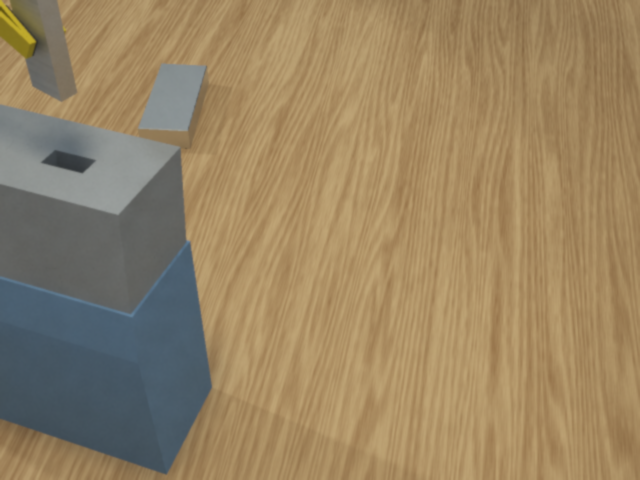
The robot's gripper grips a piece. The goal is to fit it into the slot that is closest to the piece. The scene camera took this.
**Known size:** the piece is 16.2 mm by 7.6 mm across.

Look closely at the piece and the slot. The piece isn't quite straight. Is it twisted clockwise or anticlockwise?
clockwise

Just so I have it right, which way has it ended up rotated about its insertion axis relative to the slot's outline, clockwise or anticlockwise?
Clockwise

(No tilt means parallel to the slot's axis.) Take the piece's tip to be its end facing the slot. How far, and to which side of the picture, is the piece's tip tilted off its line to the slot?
3° to the right

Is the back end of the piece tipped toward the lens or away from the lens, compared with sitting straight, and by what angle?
Toward the lens, 4°

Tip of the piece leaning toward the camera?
No

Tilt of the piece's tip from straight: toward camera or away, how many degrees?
Away, 4°
